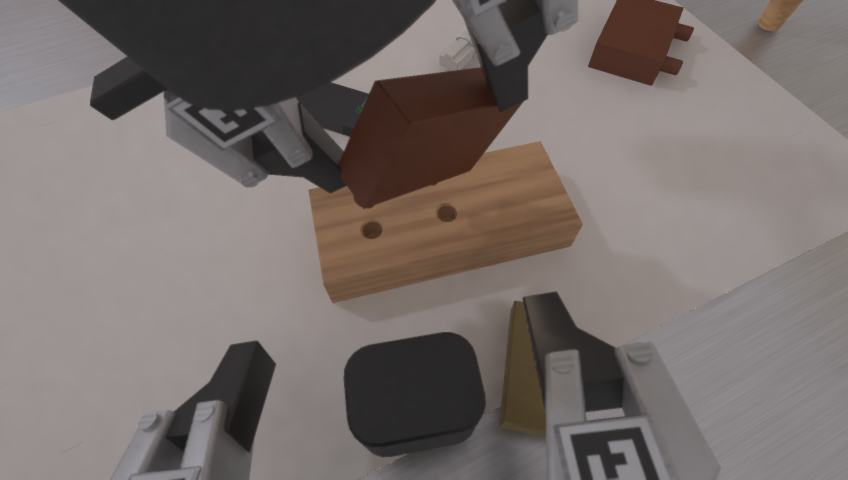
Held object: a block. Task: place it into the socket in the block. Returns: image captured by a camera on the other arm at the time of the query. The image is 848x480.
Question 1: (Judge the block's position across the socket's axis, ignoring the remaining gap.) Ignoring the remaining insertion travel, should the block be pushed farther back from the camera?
Yes.

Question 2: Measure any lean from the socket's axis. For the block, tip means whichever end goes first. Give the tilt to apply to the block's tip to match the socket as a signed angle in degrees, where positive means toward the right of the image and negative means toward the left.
+26°

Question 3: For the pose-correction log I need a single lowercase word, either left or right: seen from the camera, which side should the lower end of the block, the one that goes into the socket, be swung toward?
right

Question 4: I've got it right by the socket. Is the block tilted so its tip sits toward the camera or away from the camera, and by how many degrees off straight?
Tip toward the camera, 4°

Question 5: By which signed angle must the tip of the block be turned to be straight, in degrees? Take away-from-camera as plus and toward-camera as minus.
+4°

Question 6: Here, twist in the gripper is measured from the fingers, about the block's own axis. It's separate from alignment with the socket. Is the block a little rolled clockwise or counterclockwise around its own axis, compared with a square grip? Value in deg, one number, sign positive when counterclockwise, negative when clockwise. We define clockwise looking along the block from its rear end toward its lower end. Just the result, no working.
23

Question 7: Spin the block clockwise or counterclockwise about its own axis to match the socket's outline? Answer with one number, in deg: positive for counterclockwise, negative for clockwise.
-24

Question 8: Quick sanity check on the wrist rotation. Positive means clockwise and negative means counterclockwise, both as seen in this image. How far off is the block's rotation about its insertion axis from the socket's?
-24°
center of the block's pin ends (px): [397, 188]
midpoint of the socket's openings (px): [410, 220]
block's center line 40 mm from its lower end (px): [453, 99]
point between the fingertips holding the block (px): [419, 134]
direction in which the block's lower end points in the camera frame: [-0.43, 0.54, 0.73]
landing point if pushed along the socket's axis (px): [401, 224]
